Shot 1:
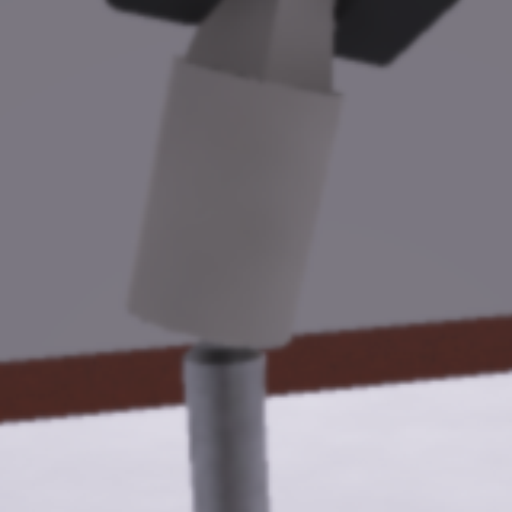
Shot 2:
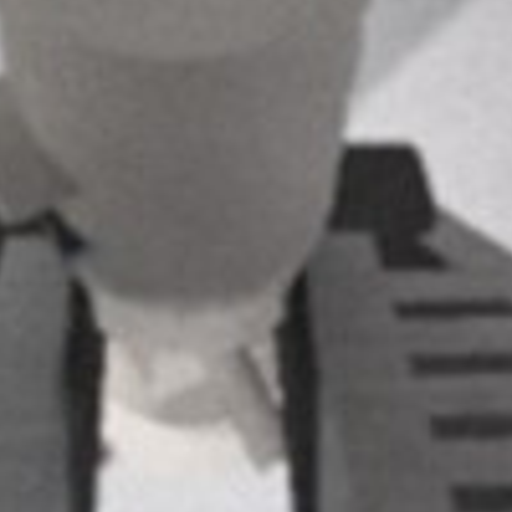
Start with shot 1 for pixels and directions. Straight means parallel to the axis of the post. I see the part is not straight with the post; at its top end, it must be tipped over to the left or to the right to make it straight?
It must be tipped to the left.
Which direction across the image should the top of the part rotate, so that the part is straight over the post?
Left
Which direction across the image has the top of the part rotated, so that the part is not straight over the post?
Right
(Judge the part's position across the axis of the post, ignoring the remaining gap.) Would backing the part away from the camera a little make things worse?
No
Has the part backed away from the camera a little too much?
No
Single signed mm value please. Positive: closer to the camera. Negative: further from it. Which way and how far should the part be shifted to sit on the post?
-1.0
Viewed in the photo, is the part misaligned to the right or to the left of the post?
Left
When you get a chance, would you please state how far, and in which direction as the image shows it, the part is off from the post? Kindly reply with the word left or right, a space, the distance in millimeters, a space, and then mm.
left 1.2 mm
